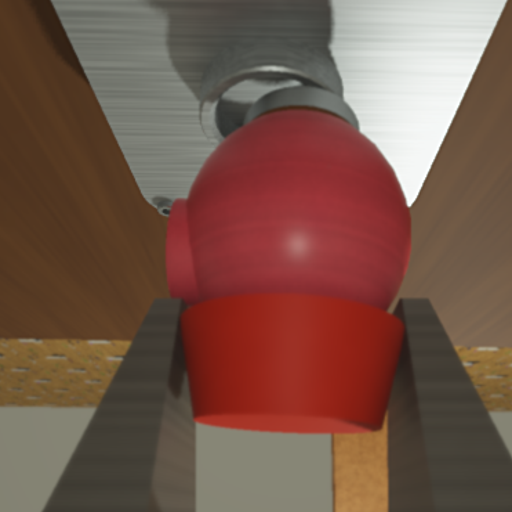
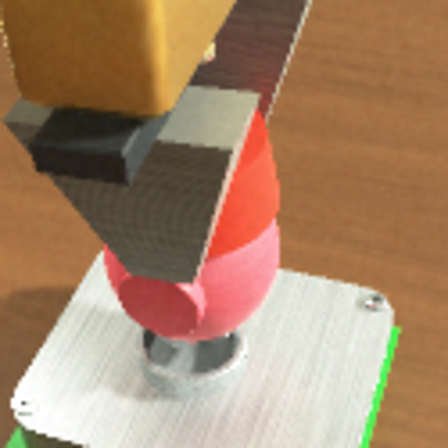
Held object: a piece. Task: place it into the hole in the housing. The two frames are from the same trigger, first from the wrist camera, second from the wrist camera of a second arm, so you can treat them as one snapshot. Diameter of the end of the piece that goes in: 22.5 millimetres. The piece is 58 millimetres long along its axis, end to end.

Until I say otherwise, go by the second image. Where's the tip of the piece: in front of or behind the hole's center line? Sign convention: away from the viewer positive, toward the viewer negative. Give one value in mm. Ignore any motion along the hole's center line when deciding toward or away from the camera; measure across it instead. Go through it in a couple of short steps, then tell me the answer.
The second image: tip at (192, 317), hole at (191, 338)
The first image: tip at (301, 126), hole at (272, 125)
Let g be the gap along the axis, d the offset away from the second image's camera, and s the offset to the right in the second image
s ≈ 0.7 mm
In the second image it looks 5.3 mm out along the axis: 0.66 g + 0.75 d = 5.3
In the first image it looks 0.0 mm out along the axis: 0.78 g - 0.24 d + 0.58 s = 0.0
Solving: g = 1.3 mm, d = 5.9 mm
Answer: 5.9
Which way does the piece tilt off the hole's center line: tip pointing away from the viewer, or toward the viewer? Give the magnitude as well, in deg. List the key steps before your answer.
If it were straight, the piece would be seen about 43° from end-on
It's seen about 40° from end-on
Its rear end leans 43 - 40 = 3° toward the viewer, so its tip points away from the viewer
Answer: 3 degrees away
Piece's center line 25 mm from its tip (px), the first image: (296, 245)
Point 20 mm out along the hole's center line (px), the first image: (271, 216)
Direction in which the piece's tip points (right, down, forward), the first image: [0.04, -0.97, 0.23]
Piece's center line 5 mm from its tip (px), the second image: (192, 304)
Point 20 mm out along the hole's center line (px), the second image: (188, 282)
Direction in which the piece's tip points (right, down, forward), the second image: [0.05, 0.58, 0.81]
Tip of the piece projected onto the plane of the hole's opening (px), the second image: (192, 320)
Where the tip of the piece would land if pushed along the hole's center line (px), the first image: (301, 120)
